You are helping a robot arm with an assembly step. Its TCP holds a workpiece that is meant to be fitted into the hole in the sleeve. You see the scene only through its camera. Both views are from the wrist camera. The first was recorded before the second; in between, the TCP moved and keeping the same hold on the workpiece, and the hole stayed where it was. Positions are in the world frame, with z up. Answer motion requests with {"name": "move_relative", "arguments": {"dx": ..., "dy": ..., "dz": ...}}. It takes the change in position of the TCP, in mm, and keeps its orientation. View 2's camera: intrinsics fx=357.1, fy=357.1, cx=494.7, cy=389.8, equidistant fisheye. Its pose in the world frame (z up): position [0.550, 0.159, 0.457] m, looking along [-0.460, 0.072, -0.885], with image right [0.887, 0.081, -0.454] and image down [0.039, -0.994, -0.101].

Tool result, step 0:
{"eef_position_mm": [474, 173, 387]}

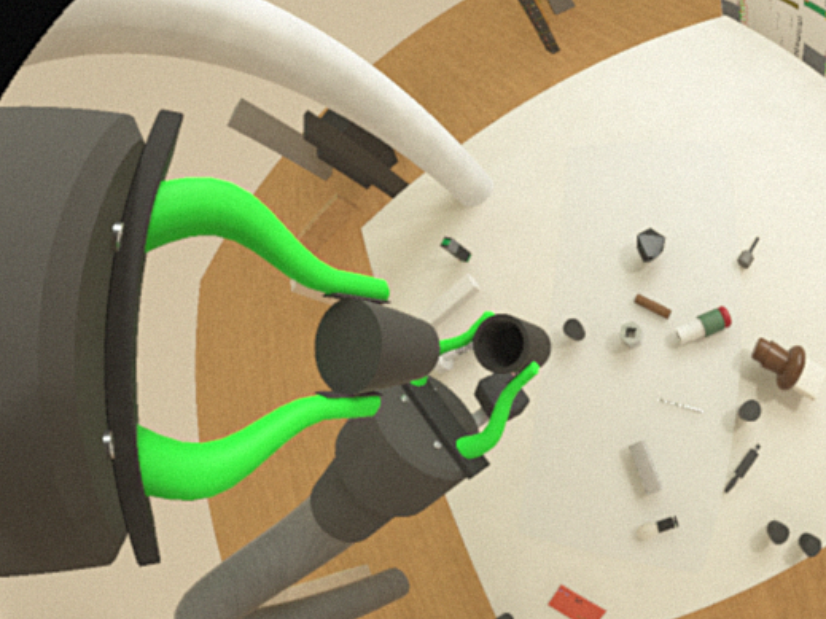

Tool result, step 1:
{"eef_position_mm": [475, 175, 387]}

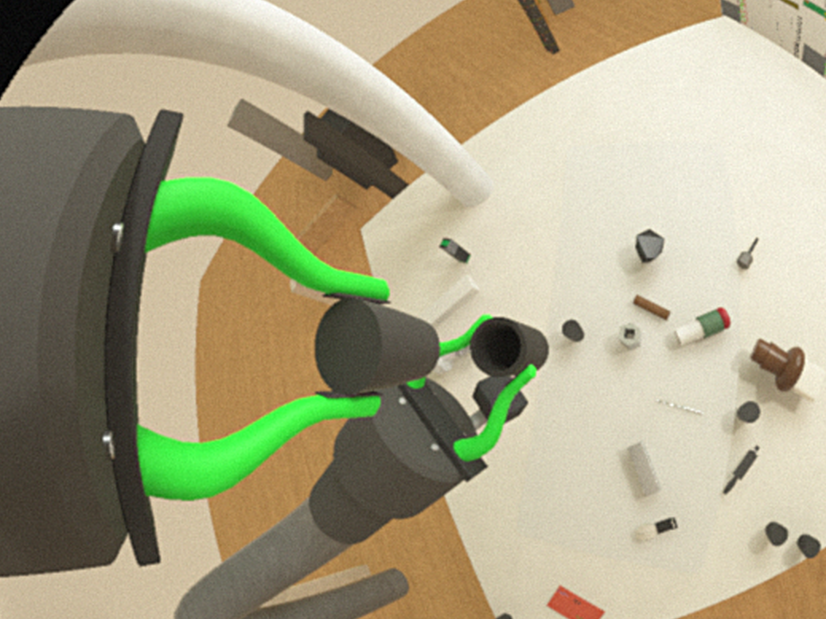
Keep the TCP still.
{"name": "move_relative", "arguments": {"dx": 0, "dy": 0, "dz": 0}}

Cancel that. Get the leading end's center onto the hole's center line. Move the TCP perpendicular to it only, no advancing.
{"name": "move_relative", "arguments": {"dx": 4, "dy": 3, "dz": 0}}
